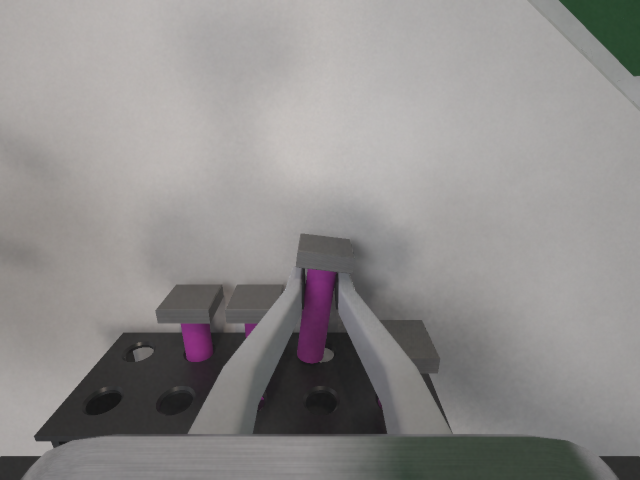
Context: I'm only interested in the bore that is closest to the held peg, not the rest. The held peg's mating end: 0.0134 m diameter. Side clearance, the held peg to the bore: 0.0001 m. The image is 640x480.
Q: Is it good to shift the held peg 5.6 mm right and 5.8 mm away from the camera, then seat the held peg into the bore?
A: No. Swing the held peg's back end 7.4° left and 2.8° towards the camera, pivoting on its tip. Then make that move, and push it straight in.
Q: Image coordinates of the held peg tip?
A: (310, 354)
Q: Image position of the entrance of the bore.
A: (321, 351)
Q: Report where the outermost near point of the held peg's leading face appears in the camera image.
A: (310, 363)
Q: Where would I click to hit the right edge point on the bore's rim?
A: (334, 351)
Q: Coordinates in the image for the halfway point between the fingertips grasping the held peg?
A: (320, 278)
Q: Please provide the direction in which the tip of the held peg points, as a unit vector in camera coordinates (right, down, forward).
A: [-0.13, 0.94, 0.32]
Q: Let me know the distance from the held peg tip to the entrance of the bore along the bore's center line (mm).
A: 3.1 mm
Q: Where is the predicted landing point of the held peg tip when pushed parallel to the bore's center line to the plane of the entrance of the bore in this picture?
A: (310, 359)
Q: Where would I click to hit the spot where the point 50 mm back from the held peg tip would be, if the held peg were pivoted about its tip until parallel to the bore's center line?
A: (308, 263)
